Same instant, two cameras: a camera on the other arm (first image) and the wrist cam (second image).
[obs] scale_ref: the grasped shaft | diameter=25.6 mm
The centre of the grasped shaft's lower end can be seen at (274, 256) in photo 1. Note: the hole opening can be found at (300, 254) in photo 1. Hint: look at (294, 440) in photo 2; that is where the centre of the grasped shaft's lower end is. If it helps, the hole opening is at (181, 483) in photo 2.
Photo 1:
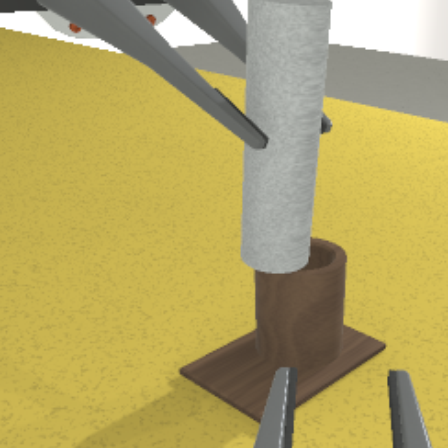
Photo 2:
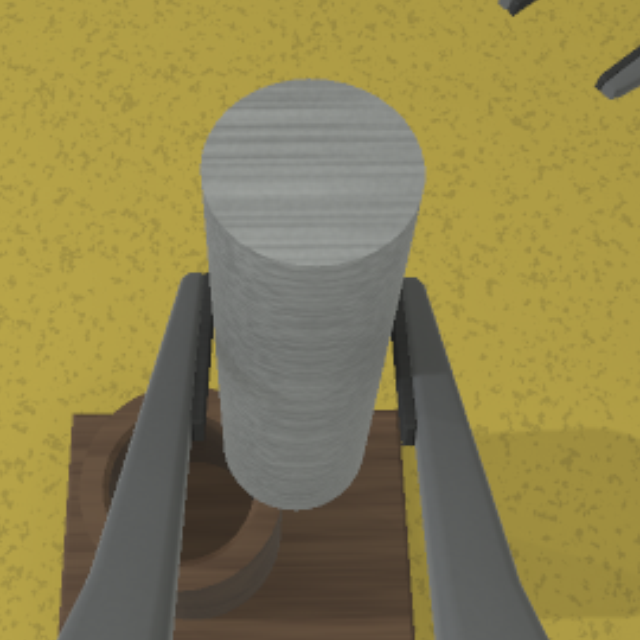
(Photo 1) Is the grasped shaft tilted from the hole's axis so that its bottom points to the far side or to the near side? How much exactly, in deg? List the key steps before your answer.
If it were straight, the grasped shaft would be seen about 65° from end-on
It's seen about 61° from end-on
Its tail end leans 65 - 61 = 4° to the near side, so its bottom points to the far side
Final answer: Far side, 4°
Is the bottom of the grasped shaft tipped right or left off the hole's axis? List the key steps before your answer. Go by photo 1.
Bottom at (274, 256)
50 mm back along its center line: (282, 125)
If it were straight, that would be at (273, 122)
The difference has a component of 9.2 px right
At about 2.97 px/mm, that's 9.2 / 2.97 = 3.1 mm
Its tail end leans asin(3.1 / 50) = 4° that way, so its bottom points left
Final answer: Left
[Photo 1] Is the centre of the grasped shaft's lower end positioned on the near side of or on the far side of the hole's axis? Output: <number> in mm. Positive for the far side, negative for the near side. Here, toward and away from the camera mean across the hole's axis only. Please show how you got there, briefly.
Photo 1: bottom at (274, 256), hole at (300, 254)
Photo 2: bottom at (294, 440), hole at (181, 483)
Let g be the gap along the axis, d the offset away from photo 1's camera, and s the offset to the right in photo 1
s ≈ -10.1 mm
In photo 1 it looks -0.8 mm out along the axis: 0.91 g + 0.42 d + 0.01 s = -0.8
In photo 2 it looks 21.6 mm across the axis (right is positive): -0.9 d - 0.43 s = 21.6
Solving: g = 8.1 mm, d = -19.2 mm
Final answer: -19.2
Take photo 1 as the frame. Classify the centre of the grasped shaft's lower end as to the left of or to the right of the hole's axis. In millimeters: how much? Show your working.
Bottom at (274, 256), hole at (300, 254)
Gap along the axis ≈ 8.0 mm
Pushed straight in, it lands at (274, 275)
Its miss has a component of 25.5 px left
Scale that way ≈ 2.53 px/mm
Offset = 25.5 / 2.53 = 10.1 mm
Final answer: Left, 10.1 mm
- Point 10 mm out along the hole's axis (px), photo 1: (300, 231)
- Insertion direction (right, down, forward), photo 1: [-0.02, 0.87, 0.50]
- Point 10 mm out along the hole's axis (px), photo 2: (177, 470)
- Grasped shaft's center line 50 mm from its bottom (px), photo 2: (302, 318)
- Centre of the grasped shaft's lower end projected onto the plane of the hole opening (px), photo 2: (293, 451)
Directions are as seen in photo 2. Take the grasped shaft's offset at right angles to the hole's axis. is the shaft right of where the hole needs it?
yes
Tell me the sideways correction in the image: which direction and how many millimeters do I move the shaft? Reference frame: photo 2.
Left, 20.7 mm
